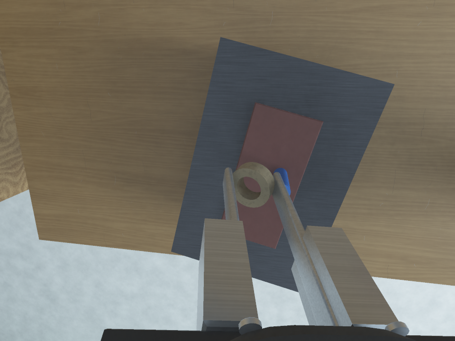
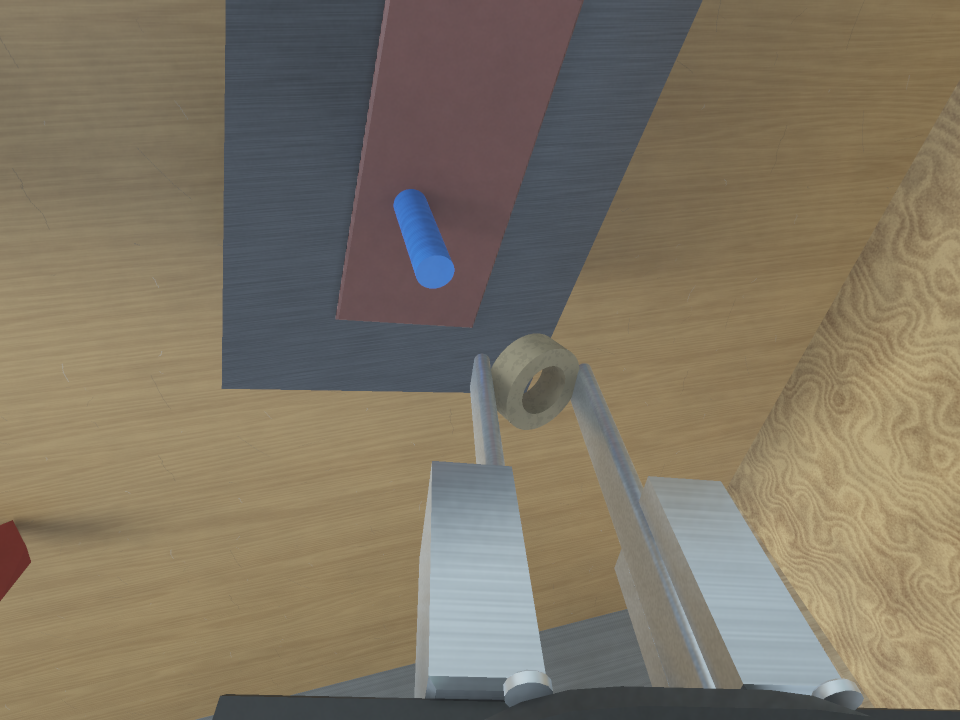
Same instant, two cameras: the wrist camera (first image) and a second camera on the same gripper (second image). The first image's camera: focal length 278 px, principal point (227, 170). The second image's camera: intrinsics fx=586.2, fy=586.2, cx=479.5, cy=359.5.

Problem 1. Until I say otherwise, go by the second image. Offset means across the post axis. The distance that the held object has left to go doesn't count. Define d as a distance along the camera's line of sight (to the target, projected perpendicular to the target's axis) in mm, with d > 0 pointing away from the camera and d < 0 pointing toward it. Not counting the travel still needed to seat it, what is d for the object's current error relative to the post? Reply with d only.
20.7
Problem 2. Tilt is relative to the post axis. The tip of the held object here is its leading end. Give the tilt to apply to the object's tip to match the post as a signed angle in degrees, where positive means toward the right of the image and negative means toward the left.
+21°
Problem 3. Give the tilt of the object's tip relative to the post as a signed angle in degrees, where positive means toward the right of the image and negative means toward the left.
-21°
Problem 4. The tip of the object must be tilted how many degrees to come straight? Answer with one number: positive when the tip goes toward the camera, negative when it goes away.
+2°
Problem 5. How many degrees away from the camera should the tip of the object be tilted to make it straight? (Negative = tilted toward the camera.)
-2°
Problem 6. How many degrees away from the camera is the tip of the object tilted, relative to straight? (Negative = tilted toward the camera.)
2°
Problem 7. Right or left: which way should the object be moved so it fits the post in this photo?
left
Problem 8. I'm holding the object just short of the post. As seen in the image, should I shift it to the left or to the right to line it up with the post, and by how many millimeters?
To the left, 11.0 mm
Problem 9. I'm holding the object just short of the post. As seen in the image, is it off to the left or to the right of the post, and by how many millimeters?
To the right, 11.0 mm
